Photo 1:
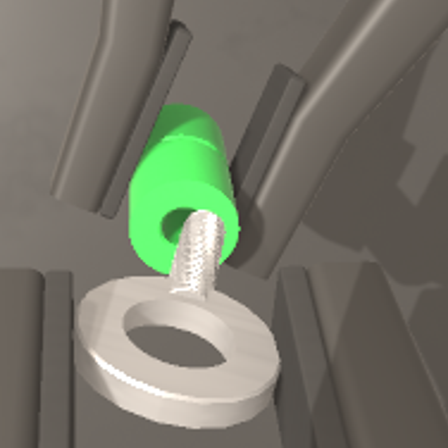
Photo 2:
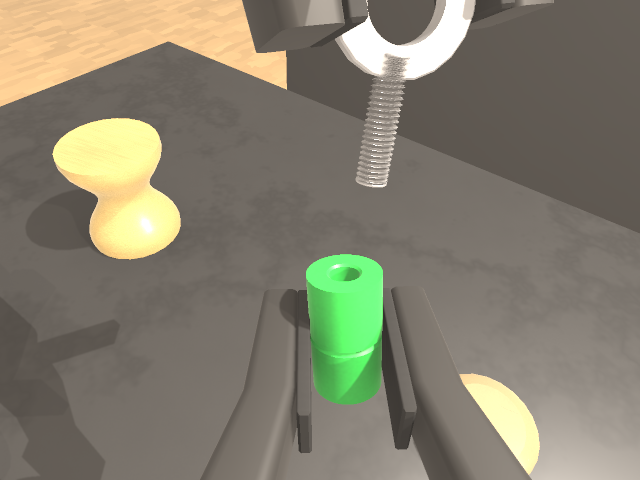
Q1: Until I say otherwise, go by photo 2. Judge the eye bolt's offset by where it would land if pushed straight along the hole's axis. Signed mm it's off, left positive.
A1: -4.8 mm

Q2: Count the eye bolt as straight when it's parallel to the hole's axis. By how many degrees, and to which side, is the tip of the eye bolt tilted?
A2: 10° to the left

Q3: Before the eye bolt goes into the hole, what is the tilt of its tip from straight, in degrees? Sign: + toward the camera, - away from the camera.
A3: +2°

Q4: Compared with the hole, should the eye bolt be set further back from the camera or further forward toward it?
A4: Further back

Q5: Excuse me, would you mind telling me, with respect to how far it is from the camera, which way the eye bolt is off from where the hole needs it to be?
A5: Too near the camera
